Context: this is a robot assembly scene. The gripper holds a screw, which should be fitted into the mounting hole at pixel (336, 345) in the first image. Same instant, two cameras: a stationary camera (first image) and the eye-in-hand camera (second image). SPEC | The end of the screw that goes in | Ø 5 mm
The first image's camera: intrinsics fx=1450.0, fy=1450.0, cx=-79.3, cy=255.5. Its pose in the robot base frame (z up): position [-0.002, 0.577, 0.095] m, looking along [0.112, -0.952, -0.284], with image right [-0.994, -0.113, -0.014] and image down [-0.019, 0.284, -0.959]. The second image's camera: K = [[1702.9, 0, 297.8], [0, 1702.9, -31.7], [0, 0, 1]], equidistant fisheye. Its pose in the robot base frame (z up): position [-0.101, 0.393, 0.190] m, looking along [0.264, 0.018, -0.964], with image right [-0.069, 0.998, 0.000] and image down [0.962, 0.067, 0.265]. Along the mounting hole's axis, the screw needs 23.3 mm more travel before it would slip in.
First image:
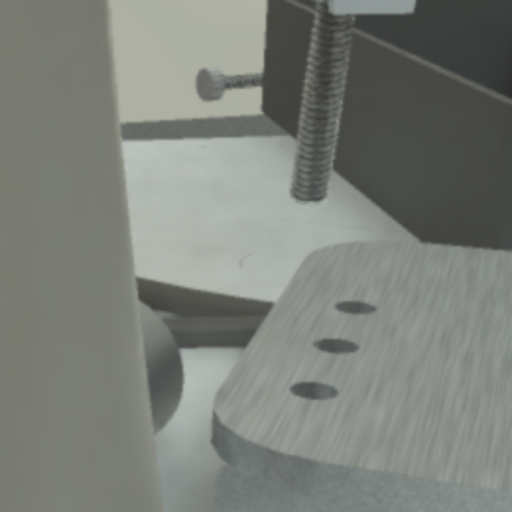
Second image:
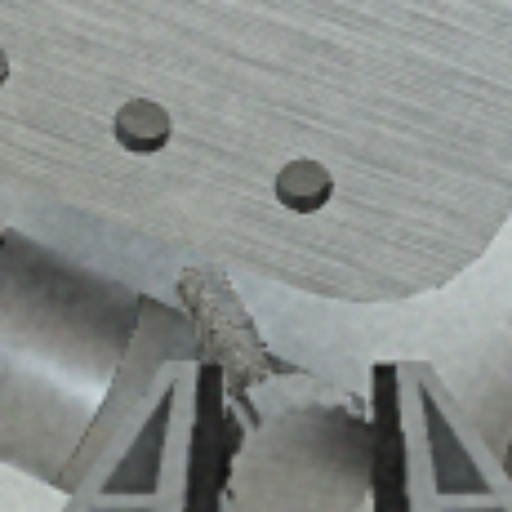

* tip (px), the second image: [200, 284]
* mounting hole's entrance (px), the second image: [142, 126]
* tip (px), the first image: [308, 196]
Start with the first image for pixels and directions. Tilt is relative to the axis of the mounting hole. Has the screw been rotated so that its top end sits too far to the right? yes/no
yes
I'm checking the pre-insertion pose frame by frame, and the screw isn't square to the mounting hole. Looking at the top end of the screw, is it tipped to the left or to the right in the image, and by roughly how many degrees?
To the right, about 4°
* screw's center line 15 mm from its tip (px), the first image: [323, 93]
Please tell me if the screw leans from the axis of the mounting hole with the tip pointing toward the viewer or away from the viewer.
away
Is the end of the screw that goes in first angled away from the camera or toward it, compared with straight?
away
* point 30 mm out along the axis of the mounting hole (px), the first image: [351, 135]
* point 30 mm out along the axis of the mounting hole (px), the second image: [112, 247]
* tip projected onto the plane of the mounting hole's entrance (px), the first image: [297, 364]
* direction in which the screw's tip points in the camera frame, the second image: [-0.28, -0.25, 0.93]
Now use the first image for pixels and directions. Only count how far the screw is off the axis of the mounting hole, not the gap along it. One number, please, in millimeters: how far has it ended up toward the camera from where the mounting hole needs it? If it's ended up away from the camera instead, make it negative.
+8.6 mm
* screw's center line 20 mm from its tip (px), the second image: [255, 384]
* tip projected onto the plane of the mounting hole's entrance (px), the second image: [212, 187]
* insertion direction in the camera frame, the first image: [0.01, 0.96, 0.28]
